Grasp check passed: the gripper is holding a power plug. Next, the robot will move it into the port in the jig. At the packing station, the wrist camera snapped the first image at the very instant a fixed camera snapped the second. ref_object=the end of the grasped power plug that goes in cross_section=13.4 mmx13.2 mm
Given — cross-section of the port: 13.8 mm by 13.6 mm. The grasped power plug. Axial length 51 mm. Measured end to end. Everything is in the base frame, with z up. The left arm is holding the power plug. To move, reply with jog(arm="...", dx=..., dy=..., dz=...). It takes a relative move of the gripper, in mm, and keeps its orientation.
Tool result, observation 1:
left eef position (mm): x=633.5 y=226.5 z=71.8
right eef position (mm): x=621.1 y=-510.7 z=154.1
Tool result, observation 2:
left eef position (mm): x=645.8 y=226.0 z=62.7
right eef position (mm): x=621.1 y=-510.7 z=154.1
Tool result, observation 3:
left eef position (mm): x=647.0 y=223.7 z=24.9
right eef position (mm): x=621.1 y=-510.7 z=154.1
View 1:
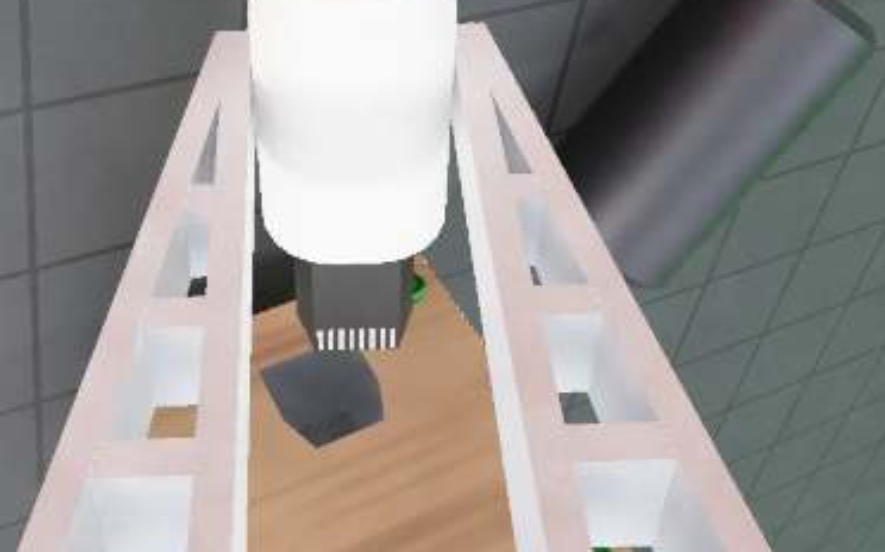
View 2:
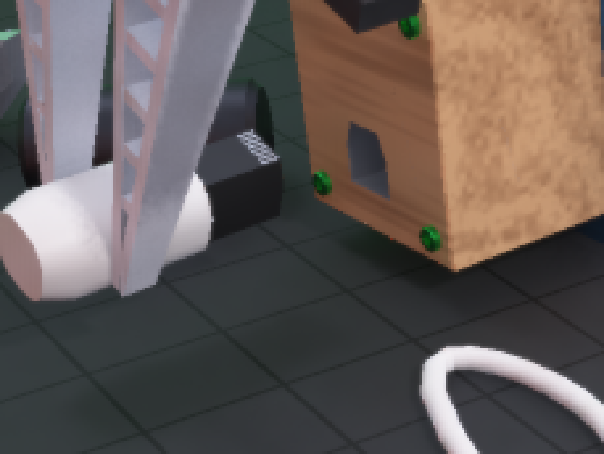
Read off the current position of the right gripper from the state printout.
x=621.1 y=-510.7 z=154.1
